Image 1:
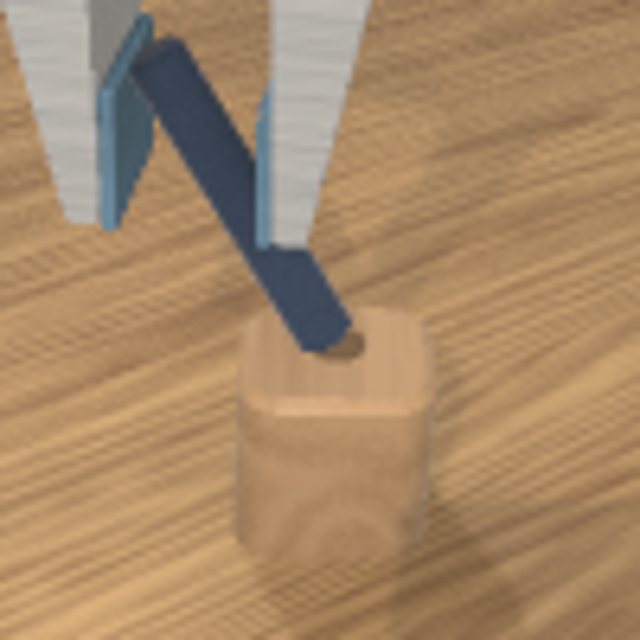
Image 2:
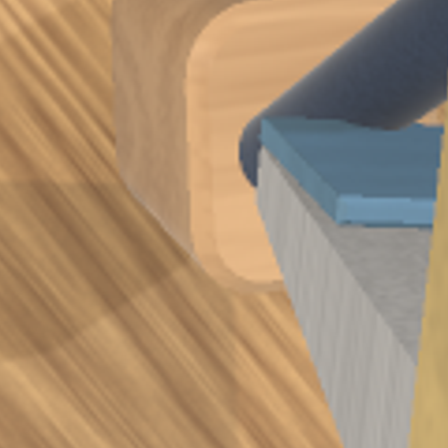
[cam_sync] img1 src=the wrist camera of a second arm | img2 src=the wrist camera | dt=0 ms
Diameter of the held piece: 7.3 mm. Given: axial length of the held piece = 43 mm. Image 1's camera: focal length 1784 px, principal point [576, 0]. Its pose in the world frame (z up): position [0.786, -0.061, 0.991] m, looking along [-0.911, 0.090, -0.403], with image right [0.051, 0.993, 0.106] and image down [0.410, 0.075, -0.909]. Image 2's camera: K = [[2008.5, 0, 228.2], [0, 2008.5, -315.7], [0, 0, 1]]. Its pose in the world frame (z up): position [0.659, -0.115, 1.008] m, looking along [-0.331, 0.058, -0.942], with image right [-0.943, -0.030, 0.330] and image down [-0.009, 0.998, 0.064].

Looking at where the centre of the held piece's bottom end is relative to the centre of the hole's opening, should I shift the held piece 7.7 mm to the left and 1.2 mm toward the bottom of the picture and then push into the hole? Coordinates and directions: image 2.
Not yet. That move goes the wrong way. Tilt the held piece's tail end 2° to the left and 30° toward the bottom of the picture, pivoting on its tip. Move the held piece 7.7 mm to the right and 1.2 mm toward the bottom of the picture. Then push it straight in.
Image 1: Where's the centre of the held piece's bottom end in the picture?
[328, 337]
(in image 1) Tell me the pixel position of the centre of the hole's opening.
[337, 344]
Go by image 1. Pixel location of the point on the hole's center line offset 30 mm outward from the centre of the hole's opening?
[350, 139]
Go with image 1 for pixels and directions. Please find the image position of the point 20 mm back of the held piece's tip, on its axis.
[249, 209]
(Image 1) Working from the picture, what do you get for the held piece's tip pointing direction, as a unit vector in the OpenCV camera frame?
[0.41, 0.83, 0.37]
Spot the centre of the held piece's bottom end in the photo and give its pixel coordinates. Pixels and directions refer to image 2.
[278, 157]
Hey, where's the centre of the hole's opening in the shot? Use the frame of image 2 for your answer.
[337, 139]
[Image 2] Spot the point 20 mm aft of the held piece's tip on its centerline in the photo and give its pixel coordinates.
[375, 85]
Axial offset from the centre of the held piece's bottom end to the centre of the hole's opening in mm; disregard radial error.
6.5 mm
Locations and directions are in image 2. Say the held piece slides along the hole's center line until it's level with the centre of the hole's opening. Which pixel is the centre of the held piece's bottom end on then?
[250, 135]
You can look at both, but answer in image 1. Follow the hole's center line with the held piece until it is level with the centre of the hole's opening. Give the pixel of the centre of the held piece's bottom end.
[325, 381]
